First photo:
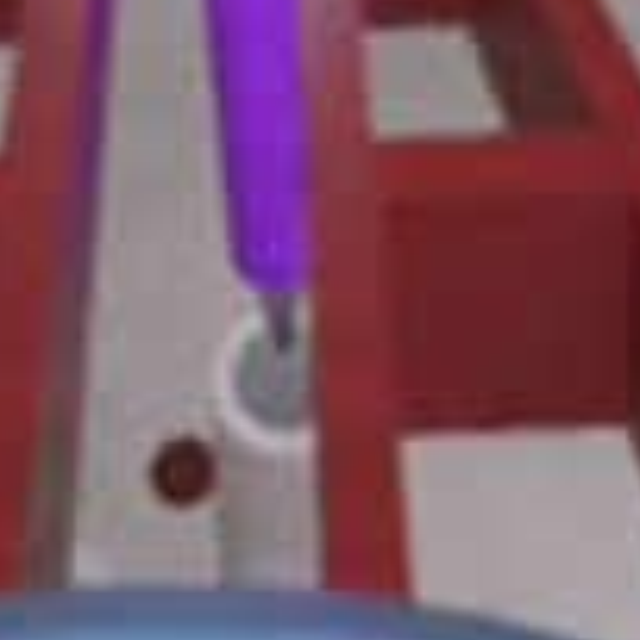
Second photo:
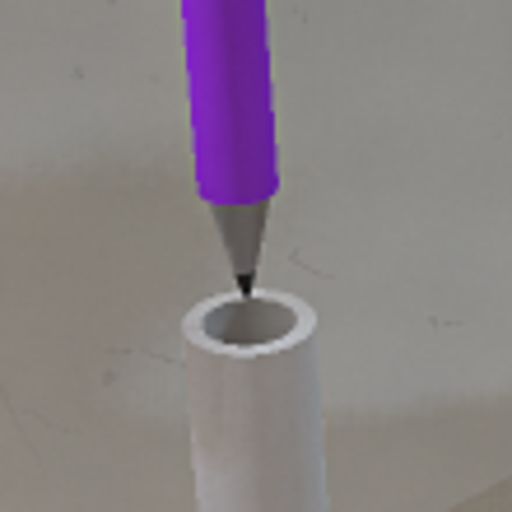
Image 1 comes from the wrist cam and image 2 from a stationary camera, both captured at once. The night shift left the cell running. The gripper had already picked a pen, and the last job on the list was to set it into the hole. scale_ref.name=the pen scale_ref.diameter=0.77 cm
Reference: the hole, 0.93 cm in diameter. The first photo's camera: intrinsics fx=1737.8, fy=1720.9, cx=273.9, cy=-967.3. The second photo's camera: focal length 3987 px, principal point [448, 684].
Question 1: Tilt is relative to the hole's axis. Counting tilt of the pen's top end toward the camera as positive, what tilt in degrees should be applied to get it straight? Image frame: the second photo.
3°
